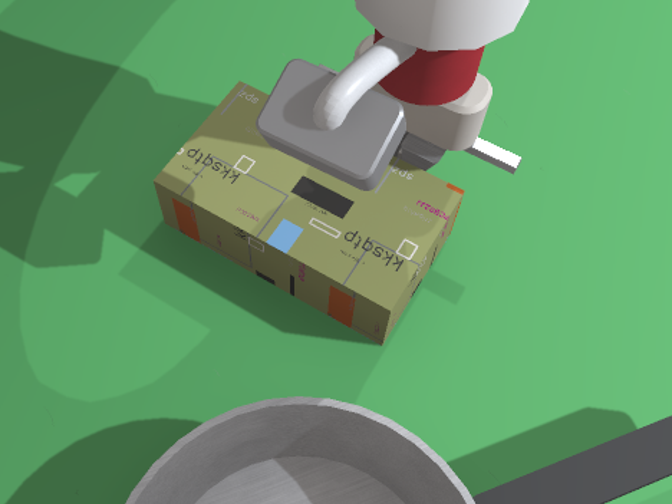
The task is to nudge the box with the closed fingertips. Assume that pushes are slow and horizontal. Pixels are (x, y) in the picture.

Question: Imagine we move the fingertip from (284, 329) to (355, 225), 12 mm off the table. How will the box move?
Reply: It slides, and turns counterclockwise by about 20° (seen from above).

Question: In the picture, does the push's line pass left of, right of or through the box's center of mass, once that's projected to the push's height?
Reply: Right of it

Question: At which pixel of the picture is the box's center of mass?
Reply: (307, 207)

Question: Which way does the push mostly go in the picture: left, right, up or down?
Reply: up
